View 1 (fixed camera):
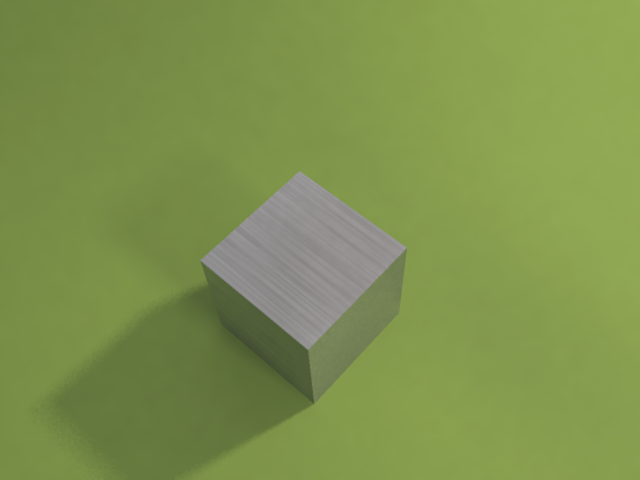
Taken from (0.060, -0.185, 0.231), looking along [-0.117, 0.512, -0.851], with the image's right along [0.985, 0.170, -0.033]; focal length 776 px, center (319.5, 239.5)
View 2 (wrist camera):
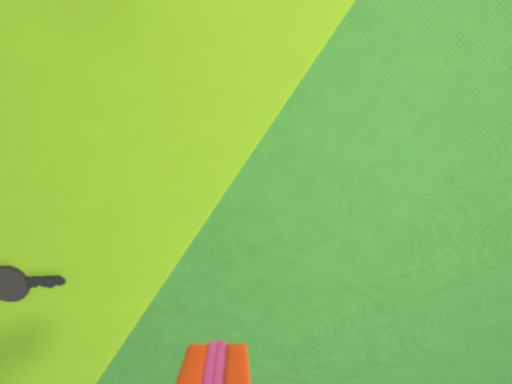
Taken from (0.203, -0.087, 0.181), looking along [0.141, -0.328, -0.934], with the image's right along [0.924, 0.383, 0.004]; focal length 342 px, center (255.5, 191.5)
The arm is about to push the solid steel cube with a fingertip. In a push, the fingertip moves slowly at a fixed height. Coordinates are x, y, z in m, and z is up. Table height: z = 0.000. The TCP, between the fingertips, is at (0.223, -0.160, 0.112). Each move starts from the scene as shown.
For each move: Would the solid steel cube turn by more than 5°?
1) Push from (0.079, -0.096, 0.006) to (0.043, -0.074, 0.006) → Yes
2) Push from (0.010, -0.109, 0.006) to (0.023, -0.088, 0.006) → No
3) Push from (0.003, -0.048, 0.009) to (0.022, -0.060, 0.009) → Yes
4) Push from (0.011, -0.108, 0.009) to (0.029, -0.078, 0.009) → No
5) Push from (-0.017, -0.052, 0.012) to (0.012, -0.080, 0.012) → Yes
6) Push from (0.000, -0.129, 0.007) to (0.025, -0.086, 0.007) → No
